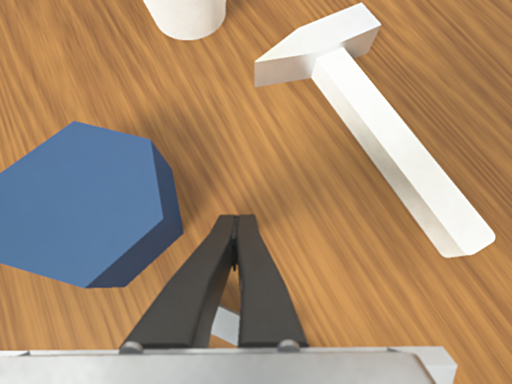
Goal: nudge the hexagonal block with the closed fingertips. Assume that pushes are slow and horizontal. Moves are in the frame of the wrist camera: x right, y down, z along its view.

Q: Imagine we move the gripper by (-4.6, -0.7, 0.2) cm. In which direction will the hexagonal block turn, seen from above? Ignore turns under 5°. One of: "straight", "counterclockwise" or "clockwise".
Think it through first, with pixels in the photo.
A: The push goes from (237, 228) to (158, 216).
In the photo, it goes mostly left.
The center of mass is at (100, 206). Projected to the push's height, it's at (106, 209).
The push's line passes through the center of mass.
Pushing left, through the center of mass, slides it with almost no turn.
Answer: straight
